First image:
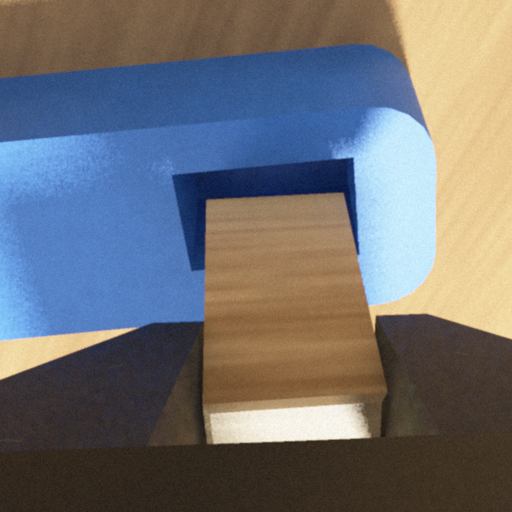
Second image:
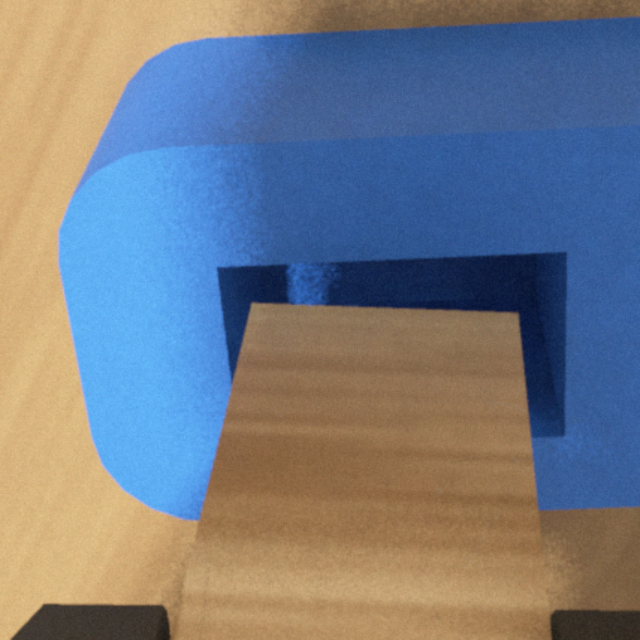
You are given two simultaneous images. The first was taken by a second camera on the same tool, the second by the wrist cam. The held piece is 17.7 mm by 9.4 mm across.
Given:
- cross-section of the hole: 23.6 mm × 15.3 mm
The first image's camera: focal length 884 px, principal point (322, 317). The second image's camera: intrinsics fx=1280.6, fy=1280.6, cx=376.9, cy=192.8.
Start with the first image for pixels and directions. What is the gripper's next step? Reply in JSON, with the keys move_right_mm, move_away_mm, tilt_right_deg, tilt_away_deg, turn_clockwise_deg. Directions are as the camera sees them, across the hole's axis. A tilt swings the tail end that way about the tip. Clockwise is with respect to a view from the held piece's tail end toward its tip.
{"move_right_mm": -0.9, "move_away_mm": -0.4, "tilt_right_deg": -2, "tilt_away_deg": 0, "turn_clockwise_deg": -4}
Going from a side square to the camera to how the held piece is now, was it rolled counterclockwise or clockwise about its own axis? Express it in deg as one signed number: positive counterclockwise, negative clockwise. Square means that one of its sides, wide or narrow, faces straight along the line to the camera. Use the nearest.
-2.7
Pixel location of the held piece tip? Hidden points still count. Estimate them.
(276, 224)
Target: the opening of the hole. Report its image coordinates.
(269, 216)
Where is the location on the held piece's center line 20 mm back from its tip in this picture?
(285, 316)
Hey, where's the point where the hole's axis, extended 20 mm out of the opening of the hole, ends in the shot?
(271, 307)
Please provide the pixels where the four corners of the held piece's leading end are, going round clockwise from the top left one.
(211, 201), (337, 194), (337, 246), (216, 253)
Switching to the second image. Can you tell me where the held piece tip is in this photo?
(383, 361)
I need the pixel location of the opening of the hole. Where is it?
(396, 354)
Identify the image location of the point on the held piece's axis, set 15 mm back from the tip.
(373, 508)
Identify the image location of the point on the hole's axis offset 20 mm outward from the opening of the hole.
(398, 555)
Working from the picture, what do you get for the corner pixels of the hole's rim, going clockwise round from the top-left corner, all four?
(216, 267), (567, 251), (564, 436), (239, 449)
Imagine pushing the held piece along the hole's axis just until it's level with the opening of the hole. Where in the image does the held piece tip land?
(383, 349)
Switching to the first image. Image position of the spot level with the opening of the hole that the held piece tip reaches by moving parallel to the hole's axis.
(276, 218)
